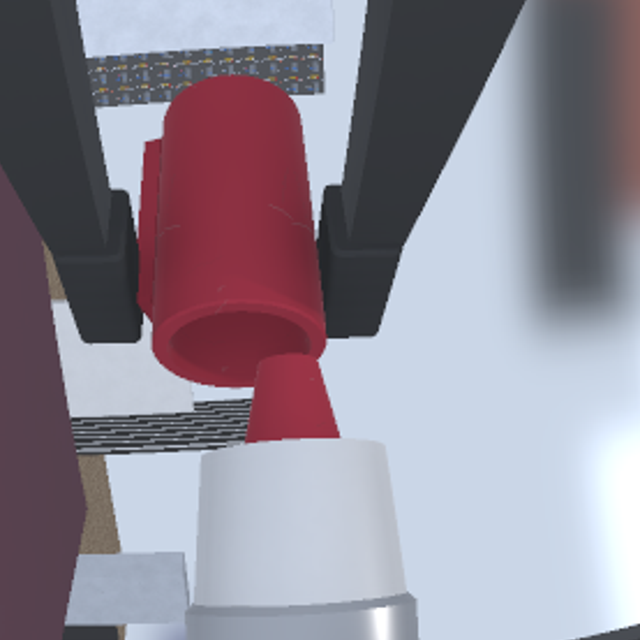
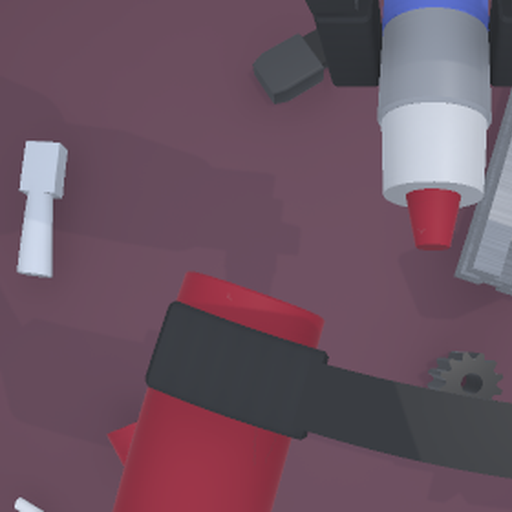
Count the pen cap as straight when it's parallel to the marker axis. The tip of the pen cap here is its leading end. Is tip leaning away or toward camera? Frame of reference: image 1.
toward
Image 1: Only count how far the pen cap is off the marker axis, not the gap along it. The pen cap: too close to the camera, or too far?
Too far
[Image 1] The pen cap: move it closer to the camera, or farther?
Closer
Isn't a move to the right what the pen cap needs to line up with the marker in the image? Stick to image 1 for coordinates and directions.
Yes
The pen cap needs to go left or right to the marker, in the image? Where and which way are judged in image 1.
Right
